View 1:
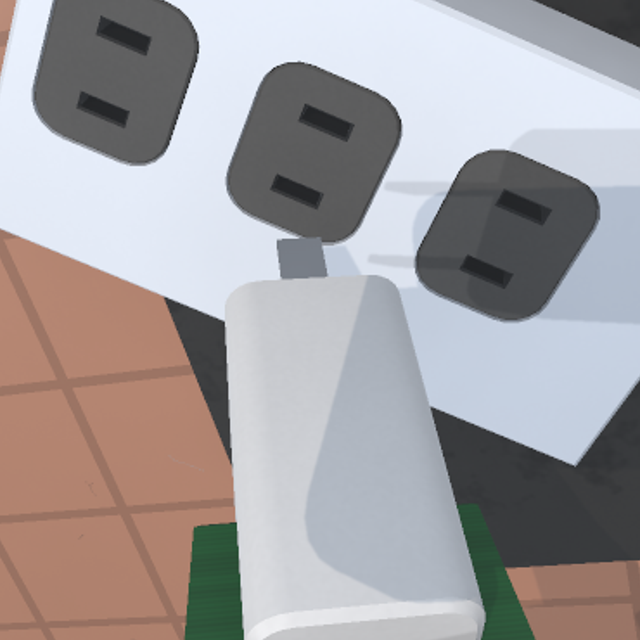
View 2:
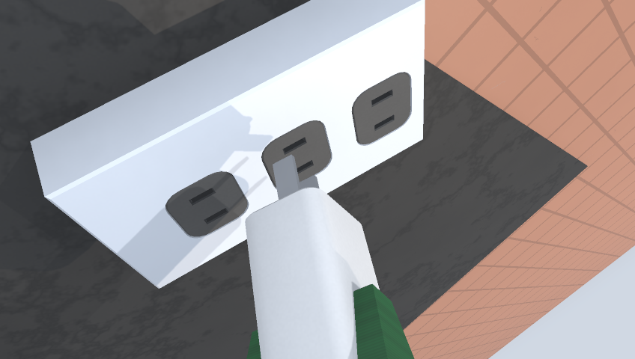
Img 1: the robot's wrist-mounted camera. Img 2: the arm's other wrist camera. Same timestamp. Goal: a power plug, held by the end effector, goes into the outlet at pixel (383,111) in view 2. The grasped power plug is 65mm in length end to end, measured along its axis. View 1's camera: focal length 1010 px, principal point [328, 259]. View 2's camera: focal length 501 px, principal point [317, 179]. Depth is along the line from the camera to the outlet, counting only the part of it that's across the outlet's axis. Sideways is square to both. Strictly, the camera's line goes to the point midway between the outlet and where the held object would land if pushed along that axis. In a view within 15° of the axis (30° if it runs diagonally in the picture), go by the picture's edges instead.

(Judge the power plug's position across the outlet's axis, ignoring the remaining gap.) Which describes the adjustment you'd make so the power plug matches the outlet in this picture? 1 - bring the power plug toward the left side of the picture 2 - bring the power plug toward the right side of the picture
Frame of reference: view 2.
2

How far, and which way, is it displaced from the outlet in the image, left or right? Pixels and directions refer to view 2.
32 mm left

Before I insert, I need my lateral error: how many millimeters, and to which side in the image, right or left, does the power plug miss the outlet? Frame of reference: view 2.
32 mm, left

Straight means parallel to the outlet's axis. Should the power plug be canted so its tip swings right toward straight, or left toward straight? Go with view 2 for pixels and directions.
Left

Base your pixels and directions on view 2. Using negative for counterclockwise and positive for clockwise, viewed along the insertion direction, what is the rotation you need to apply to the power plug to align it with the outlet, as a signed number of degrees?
+19°

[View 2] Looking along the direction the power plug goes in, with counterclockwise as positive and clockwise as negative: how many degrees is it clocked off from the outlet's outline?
19°

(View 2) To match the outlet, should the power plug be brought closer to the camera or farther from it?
Farther
